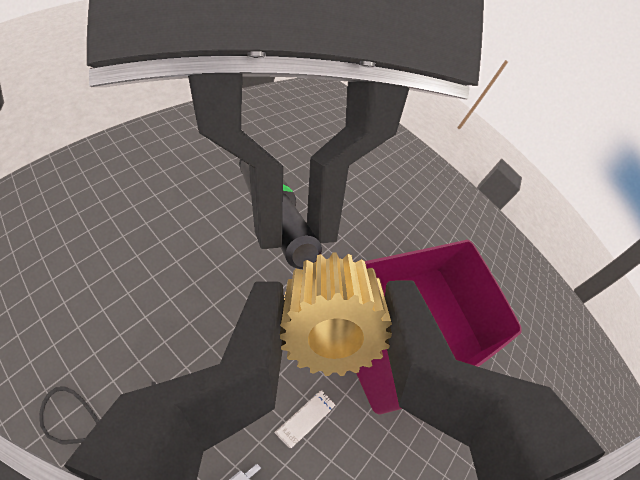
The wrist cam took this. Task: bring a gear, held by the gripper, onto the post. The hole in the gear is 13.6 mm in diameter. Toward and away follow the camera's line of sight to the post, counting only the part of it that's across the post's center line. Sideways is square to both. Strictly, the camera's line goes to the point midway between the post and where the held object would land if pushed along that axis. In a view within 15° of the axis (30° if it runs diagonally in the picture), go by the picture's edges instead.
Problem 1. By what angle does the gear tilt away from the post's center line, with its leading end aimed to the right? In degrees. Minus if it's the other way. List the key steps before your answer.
Leading end at (333, 295)
10 mm back along its center line: (334, 317)
If it were straight, that would be at (346, 317)
The difference has a component of 10.2 px to the left
At about 3.79 px/mm, that's 10.2 / 3.79 = 2.7 mm
Its rear end leans asin(2.7 / 10) = 16° that way, so its leading end points to the right
Answer: 16

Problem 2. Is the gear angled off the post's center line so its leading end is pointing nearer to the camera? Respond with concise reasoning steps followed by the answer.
Leading end at (333, 295)
10 mm back along its center line: (334, 317)
If it were straight, that would be at (346, 317)
The difference has a component of 4.7 px nearer to the camera
At about 2.51 px/mm, that's 4.7 / 2.51 = 1.9 mm
Its rear end leans asin(1.9 / 10) = 11° that way, so its leading end points further from the camera
Answer: no

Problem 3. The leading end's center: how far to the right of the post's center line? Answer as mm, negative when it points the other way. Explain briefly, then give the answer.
Leading end at (333, 295), post at (305, 255)
Gap along the axis ≈ 22.5 mm
Pushed straight on, it lands at (310, 256)
Its miss has a component of 3.8 px to the right
Scale that way ≈ 2.91 px/mm
Offset = 3.8 / 2.91 = 1.3 mm
Answer: 1.3

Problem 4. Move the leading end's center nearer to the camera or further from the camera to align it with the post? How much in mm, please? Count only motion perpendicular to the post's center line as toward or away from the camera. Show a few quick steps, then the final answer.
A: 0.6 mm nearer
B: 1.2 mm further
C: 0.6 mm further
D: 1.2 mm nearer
Leading end at (333, 295), post at (305, 255)
Gap along the axis ≈ 22.5 mm
Pushed straight on, it lands at (310, 256)
Its miss has a component of 2.9 px further from the camera
Scale that way ≈ 2.37 px/mm
Offset = 2.9 / 2.37 = 1.2 mm
Answer: D
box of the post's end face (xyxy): [292, 243, 318, 267]
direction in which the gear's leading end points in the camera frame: [0.03, -0.44, 0.90]
